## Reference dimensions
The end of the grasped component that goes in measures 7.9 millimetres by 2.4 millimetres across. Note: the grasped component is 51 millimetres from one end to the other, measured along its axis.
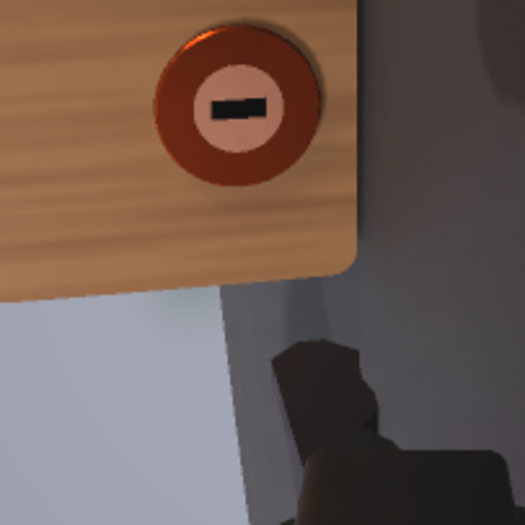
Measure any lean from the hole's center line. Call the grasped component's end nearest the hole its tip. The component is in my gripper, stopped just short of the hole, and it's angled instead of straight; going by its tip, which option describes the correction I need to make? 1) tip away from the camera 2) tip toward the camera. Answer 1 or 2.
2
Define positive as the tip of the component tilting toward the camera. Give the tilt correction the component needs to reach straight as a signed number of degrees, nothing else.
4
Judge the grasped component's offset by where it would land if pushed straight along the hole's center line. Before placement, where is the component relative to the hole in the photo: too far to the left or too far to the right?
It's too far to the left.
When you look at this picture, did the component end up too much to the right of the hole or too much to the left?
left
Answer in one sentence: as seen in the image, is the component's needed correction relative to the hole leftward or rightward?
Its needed correction is rightward.
